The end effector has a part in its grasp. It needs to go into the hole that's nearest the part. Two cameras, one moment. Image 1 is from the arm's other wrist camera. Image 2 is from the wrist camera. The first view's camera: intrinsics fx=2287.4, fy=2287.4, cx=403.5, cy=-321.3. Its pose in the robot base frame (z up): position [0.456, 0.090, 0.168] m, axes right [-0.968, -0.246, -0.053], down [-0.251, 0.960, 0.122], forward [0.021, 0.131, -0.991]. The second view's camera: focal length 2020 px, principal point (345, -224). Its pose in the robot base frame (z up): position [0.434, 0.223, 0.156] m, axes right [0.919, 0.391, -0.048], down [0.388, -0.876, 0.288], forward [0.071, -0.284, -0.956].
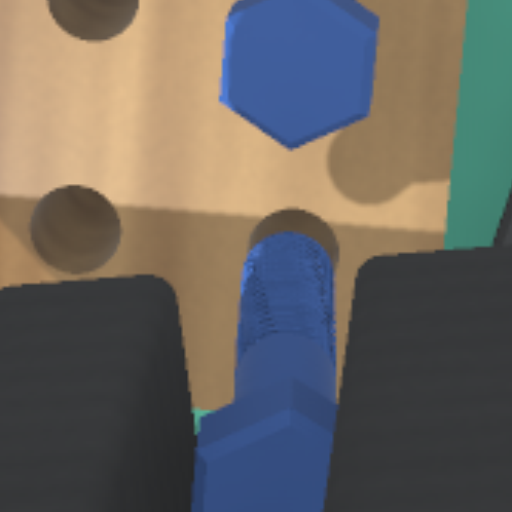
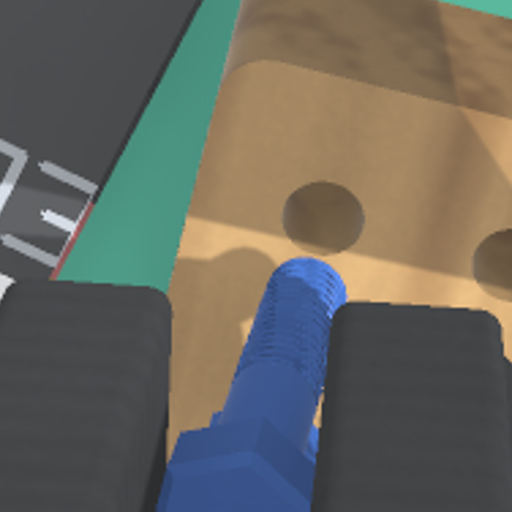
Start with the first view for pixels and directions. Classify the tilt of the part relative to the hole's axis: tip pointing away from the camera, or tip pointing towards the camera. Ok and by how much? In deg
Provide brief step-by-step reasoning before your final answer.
If it were straight, the part would be seen about 22° from end-on
It's seen about 24° from end-on
Its rear end leans 24 - 22 = 2° away from the camera, so its tip points towards the camera
Answer: 2 degrees towards

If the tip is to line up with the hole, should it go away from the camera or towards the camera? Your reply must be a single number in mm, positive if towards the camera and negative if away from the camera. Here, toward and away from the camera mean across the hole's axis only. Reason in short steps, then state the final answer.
The first view: tip at (287, 273), hole at (293, 253)
The second view: tip at (307, 292), hole at (323, 218)
Let g be the gap along the axis, d the offset away from the first view's camera, and s the offset to the right in the first view
s ≈ 0.0 mm
In the first view it looks 1.3 mm out along the axis: 0.37 g + 0.93 d = 1.3
In the second view it looks 5.3 mm out along the axis: 0.49 g - 0.83 d - 0.26 s = 5.3
Solving: g = 7.9 mm, d = -1.7 mm
Answer: -1.7

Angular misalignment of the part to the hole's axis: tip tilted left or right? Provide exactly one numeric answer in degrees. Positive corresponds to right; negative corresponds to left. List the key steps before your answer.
Tip at (287, 273)
20 mm back along its center line: (284, 422)
If it were straight, that would be at (250, 409)
The difference has a component of 35.8 px right
At about 17.96 px/mm, that's 35.8 / 17.96 = 2.0 mm
Its rear end leans asin(2.0 / 20) = 6° that way, so its tip points left
Answer: -6
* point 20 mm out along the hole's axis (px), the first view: (259, 378)
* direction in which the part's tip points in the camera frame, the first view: [-0.04, -0.16, 0.99]
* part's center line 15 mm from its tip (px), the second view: (272, 402)
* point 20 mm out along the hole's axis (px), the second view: (305, 367)
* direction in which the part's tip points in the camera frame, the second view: [0.13, -0.24, 0.96]
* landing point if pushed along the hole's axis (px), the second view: (313, 237)
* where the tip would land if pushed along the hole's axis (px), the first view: (299, 229)
